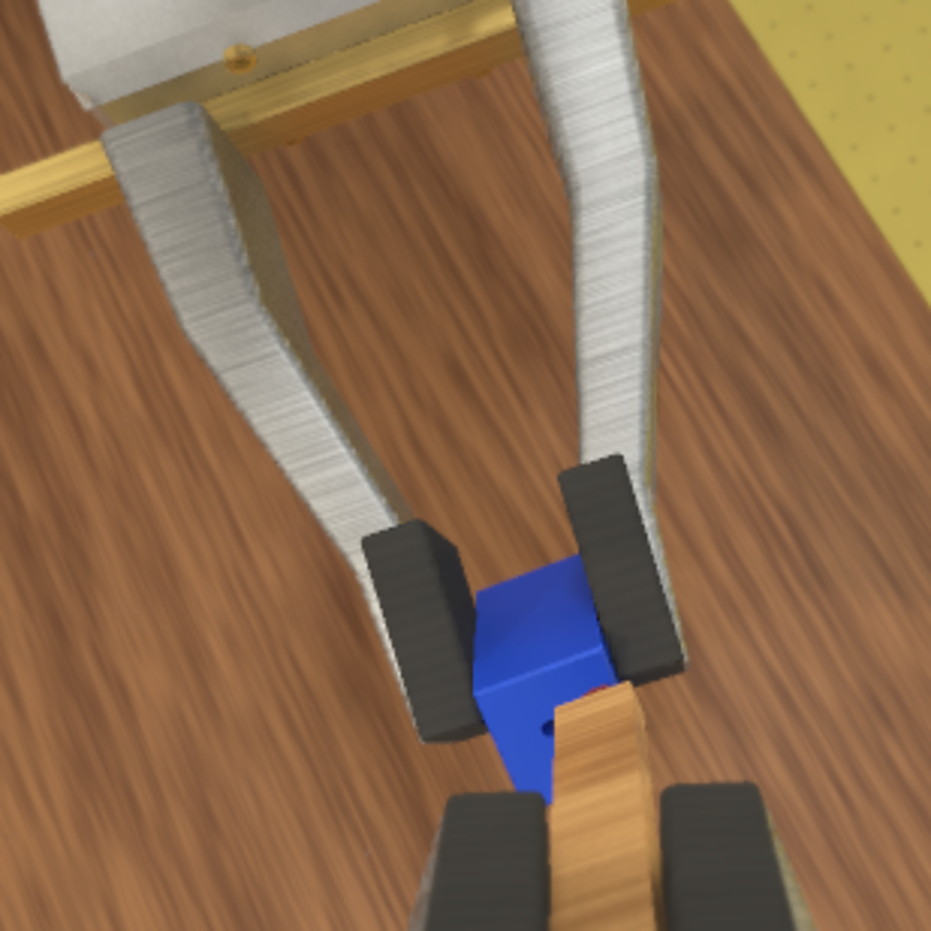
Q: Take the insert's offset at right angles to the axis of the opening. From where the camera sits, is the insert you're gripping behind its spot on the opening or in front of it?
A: In front

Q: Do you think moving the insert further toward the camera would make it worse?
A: Yes

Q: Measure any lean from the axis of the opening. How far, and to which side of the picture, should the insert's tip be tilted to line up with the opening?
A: 3° to the left

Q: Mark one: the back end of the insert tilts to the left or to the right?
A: left

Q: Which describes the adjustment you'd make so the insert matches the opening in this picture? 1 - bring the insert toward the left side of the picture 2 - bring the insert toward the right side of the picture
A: 1

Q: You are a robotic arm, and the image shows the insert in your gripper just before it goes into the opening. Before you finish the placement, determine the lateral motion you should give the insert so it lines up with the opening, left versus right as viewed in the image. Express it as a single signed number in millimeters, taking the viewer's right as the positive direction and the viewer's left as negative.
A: -6 mm
